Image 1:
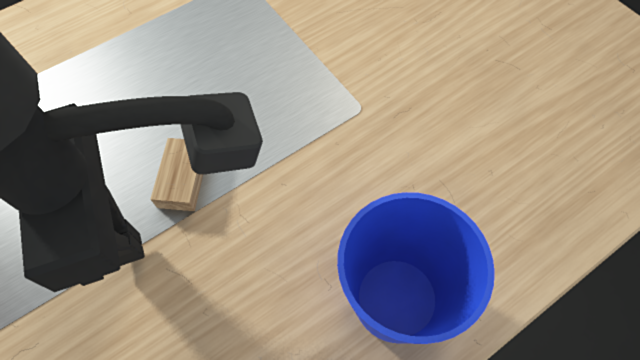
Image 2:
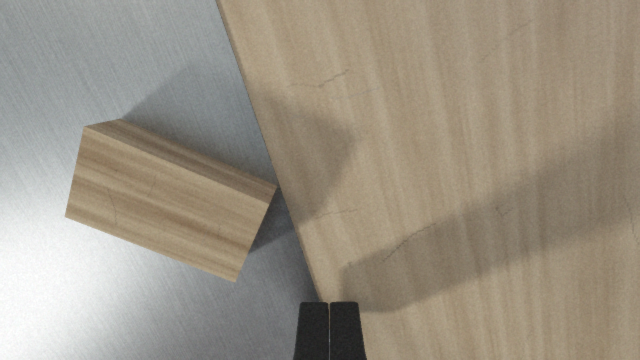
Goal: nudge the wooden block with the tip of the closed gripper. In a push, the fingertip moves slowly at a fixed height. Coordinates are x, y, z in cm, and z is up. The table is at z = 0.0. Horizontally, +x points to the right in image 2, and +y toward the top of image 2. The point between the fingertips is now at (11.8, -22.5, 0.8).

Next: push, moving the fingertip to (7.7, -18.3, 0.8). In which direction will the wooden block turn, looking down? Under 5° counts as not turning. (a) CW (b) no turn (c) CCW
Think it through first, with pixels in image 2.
The push goes from (329, 324) to (202, 219).
In image 2, it goes mostly left.
The center of mass is at (177, 200).
The push's line passes through the center of mass.
Pushing left, through the center of mass, slides it with almost no turn.
Answer: b

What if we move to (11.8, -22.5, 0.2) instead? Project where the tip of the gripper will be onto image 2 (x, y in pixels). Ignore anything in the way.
(329, 312)

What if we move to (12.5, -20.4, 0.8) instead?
(351, 276)

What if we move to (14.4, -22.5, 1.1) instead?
(403, 332)
